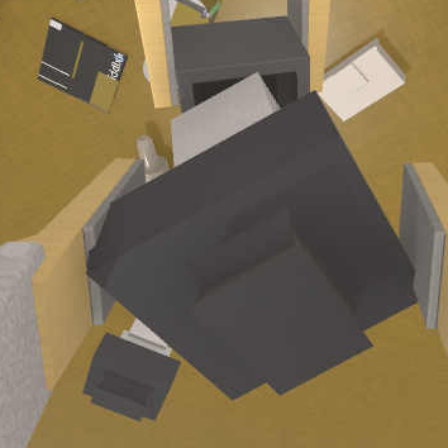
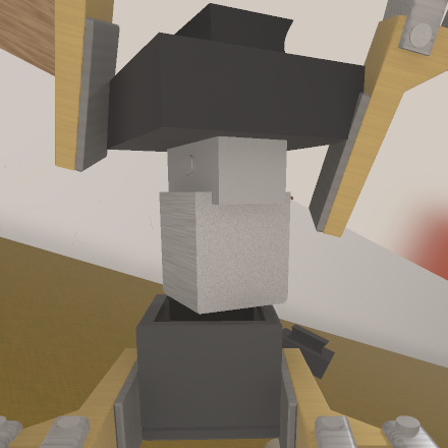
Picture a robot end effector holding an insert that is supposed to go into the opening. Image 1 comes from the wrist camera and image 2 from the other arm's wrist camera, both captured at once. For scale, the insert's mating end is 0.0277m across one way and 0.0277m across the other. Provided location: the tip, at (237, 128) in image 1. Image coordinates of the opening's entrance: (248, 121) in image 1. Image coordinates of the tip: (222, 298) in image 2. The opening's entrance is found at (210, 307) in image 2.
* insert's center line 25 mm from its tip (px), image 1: (251, 180)
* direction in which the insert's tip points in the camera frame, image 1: [-0.24, -0.50, 0.83]
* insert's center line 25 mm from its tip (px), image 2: (222, 213)
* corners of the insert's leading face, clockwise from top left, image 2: (166, 294), (240, 286), (284, 303), (199, 314)
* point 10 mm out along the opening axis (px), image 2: (210, 274)
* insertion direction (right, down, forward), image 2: [0.00, 0.97, 0.24]
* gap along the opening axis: 3 mm
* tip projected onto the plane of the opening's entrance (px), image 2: (222, 306)
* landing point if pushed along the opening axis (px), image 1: (236, 123)

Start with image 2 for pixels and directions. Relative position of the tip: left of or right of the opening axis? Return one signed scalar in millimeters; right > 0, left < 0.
4

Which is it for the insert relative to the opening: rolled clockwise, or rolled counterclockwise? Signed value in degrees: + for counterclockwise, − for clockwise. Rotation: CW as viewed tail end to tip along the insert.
25

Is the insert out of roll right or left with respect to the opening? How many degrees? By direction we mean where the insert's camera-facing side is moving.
25 deg right

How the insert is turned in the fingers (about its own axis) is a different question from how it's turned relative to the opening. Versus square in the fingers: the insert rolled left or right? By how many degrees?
27 deg right

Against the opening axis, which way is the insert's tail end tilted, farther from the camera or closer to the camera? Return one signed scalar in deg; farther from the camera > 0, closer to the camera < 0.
0
